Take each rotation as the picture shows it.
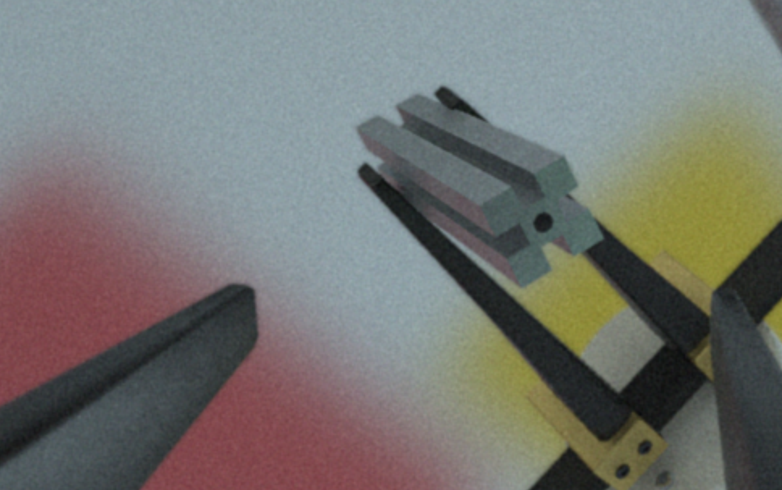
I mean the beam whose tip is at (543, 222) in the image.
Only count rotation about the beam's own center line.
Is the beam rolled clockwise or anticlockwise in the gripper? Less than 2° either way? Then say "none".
Clockwise
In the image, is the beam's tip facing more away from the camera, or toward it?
Toward
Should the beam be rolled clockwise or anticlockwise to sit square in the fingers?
Anticlockwise
